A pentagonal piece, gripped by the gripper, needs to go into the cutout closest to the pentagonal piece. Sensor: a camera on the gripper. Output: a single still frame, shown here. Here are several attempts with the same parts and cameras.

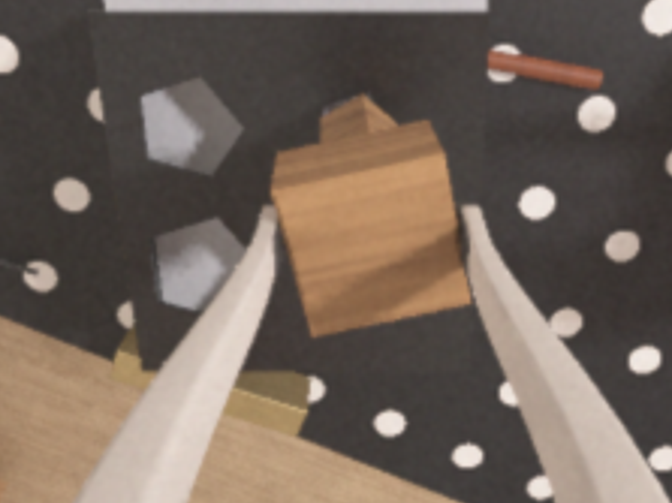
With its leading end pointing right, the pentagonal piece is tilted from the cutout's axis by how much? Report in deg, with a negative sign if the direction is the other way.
-3
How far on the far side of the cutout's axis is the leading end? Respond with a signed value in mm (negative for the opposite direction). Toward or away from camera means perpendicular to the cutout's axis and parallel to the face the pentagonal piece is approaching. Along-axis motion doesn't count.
-2.4
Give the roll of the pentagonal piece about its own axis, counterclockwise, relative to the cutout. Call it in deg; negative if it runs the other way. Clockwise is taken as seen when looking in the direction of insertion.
12
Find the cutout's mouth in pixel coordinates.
[356, 129]
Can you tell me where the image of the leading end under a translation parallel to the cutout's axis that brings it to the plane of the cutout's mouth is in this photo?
[358, 122]

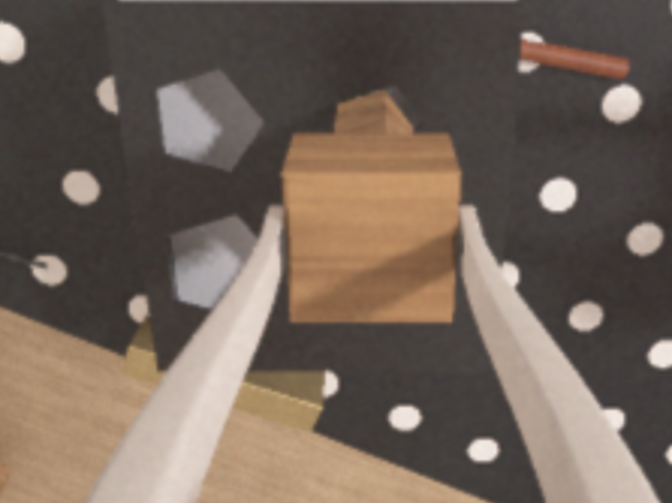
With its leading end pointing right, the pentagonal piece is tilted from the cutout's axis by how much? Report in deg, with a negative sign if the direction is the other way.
0
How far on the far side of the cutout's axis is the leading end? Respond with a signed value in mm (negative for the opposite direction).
0.1
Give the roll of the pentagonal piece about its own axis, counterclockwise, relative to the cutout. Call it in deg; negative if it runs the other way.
0
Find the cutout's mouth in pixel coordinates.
[381, 123]
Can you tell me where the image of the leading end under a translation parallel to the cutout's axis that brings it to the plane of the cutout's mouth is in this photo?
[371, 123]

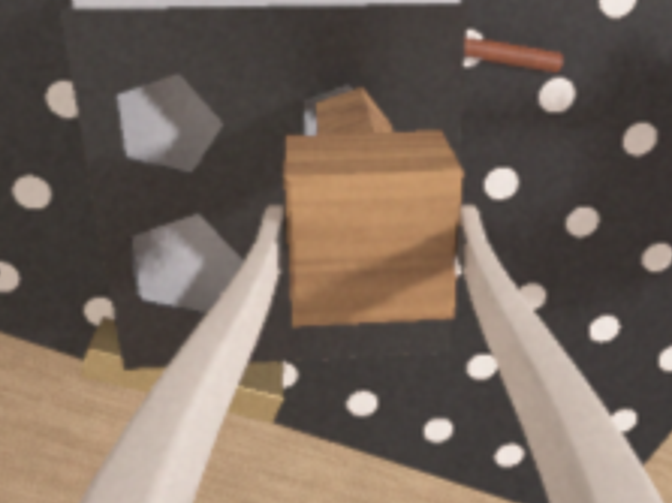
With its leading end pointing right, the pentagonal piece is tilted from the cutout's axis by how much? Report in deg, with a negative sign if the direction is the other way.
0
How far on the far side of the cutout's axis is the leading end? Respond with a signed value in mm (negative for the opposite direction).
-3.3
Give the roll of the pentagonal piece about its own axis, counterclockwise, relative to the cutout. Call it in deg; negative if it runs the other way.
0
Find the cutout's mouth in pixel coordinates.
[337, 121]
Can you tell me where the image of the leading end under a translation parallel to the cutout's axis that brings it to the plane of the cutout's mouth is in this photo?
[346, 110]
